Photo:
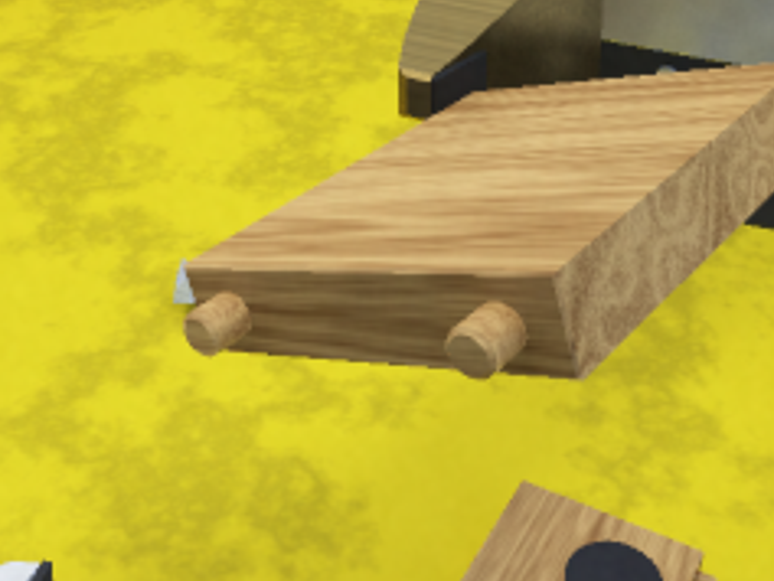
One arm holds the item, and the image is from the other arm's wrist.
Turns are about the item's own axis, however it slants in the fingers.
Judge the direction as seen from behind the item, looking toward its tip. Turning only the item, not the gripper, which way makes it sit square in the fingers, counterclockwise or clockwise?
counterclockwise
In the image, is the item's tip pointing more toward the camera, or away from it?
toward
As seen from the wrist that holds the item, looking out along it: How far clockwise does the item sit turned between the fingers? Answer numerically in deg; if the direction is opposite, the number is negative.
16
